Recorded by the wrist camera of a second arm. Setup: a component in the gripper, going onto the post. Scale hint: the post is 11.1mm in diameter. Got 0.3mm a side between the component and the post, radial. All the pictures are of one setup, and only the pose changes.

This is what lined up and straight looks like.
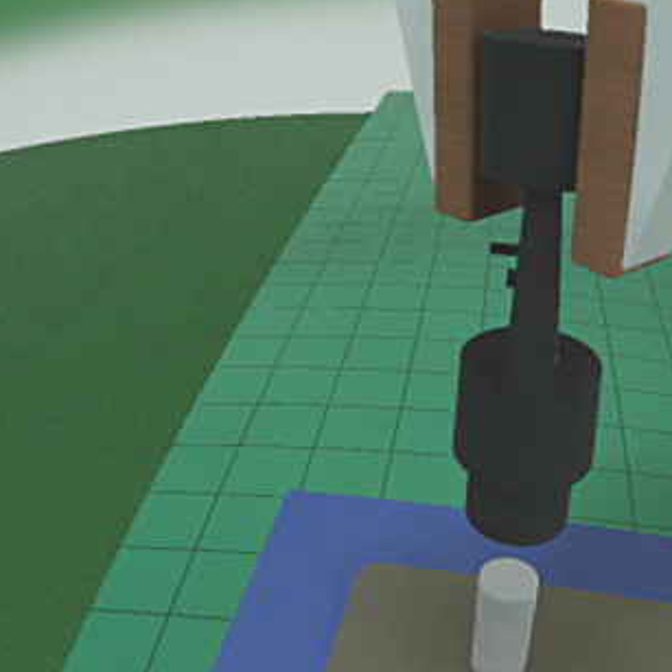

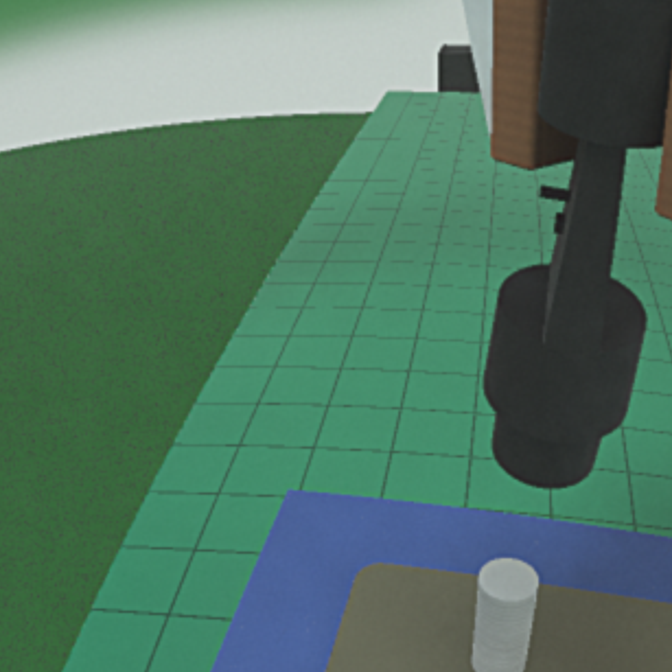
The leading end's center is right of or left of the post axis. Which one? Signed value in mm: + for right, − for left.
3.3
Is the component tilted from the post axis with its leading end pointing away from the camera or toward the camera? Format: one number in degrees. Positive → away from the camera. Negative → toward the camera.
10
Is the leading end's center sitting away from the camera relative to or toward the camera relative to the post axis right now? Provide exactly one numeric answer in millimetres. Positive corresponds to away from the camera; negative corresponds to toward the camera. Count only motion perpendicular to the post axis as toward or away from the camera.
4.4

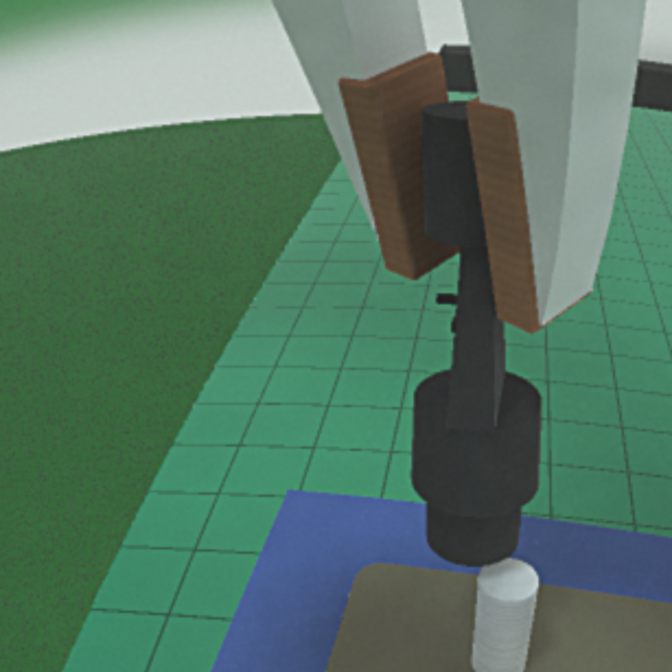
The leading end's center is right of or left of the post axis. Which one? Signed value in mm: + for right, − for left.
-7.4
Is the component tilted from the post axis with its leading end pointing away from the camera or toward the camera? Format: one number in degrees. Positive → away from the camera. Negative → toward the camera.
-3
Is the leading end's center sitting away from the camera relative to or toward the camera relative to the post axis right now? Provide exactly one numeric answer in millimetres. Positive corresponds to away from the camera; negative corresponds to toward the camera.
6.6

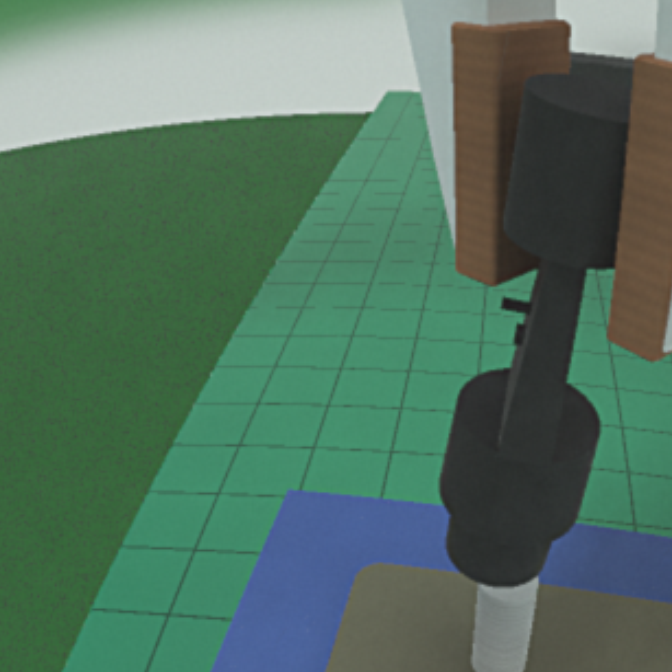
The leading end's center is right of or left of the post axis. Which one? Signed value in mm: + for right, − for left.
-2.8
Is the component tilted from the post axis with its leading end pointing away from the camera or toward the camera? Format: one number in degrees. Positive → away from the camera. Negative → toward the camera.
5
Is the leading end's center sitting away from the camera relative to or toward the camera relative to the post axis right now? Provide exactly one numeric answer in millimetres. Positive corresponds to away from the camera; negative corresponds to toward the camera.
-5.0

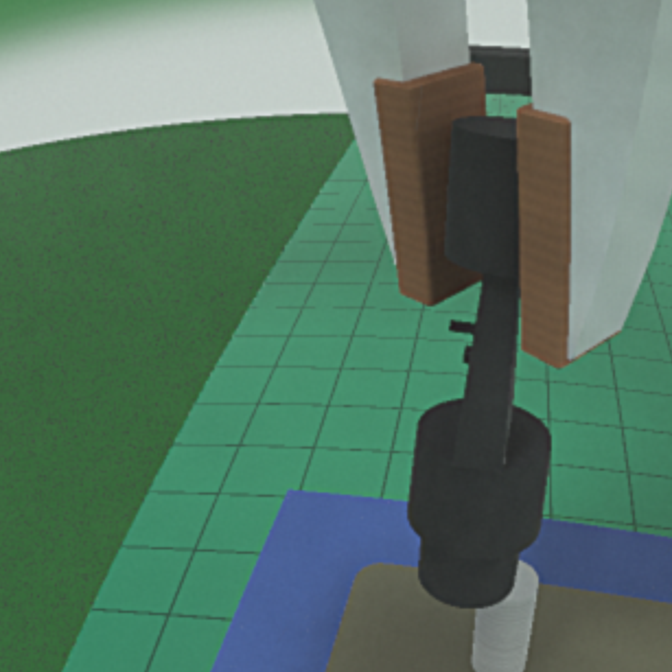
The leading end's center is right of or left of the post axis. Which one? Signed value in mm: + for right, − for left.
-7.7
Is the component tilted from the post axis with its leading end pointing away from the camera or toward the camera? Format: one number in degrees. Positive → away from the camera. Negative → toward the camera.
-4
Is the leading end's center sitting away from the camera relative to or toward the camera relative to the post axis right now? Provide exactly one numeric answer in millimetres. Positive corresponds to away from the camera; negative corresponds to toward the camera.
-3.8

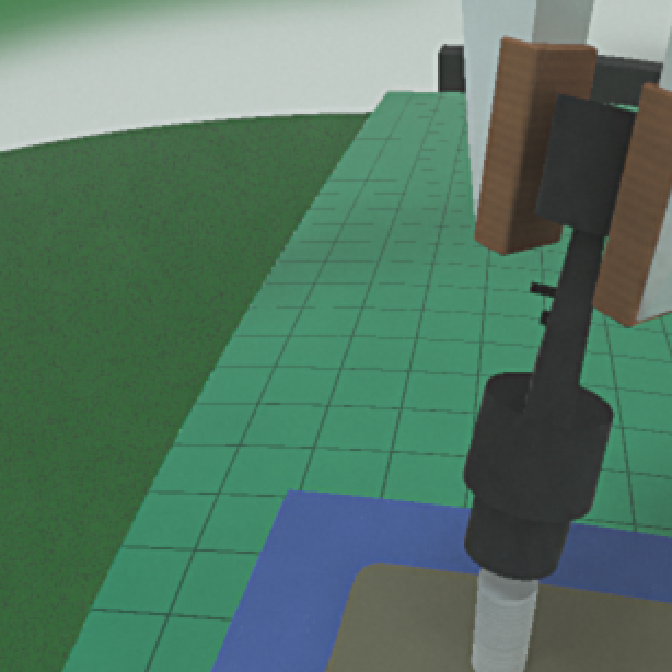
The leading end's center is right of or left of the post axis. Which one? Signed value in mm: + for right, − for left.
-0.1
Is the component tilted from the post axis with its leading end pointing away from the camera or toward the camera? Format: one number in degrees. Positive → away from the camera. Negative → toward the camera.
-11
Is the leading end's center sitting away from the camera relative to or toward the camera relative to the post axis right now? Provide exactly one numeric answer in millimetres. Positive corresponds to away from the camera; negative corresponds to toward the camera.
-0.2

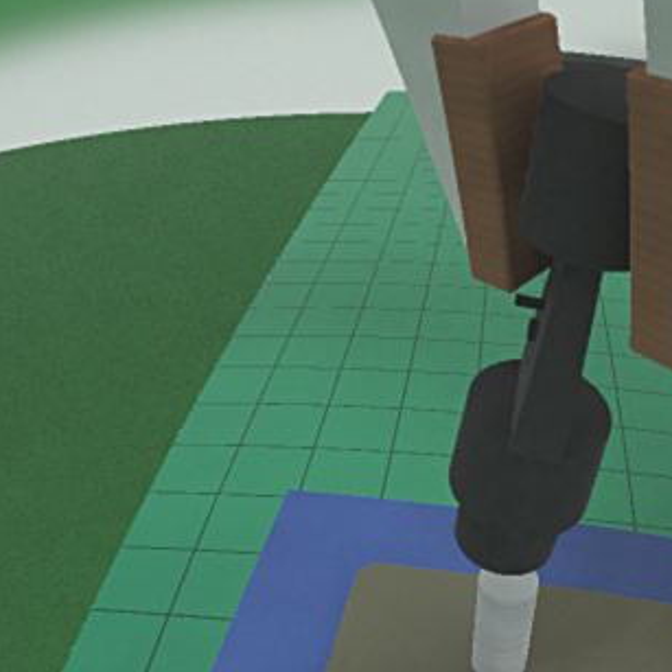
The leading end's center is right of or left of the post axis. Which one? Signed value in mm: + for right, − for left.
-1.6
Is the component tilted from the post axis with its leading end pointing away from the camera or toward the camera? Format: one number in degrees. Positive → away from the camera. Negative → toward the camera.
8
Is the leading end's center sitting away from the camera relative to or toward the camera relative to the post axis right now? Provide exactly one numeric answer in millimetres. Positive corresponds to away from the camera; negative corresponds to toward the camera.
-2.9

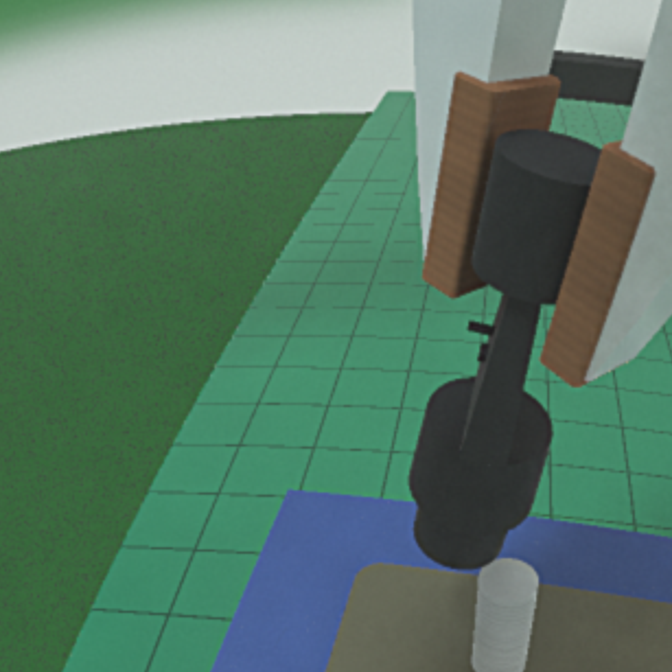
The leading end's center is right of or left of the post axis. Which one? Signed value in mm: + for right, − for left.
-10.1
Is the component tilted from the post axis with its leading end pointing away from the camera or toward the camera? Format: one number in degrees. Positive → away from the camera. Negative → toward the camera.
7
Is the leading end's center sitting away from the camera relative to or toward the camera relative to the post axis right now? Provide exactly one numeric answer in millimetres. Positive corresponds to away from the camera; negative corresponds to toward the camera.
8.5
